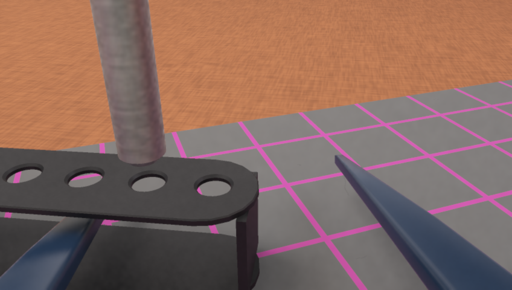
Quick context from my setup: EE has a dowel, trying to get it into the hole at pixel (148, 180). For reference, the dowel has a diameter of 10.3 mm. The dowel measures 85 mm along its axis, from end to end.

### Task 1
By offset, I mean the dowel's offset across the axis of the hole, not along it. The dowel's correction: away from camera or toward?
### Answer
Away from the camera.
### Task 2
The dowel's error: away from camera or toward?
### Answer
Toward the camera.
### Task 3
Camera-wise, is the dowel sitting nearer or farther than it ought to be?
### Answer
nearer
